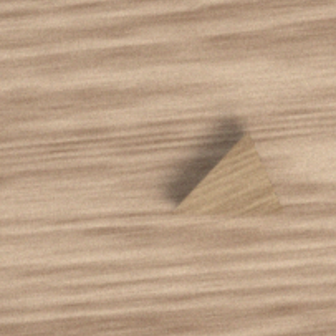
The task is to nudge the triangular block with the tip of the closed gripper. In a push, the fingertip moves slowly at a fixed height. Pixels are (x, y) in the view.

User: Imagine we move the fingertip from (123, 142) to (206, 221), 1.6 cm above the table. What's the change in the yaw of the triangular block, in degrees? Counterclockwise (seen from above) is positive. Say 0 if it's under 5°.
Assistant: 51
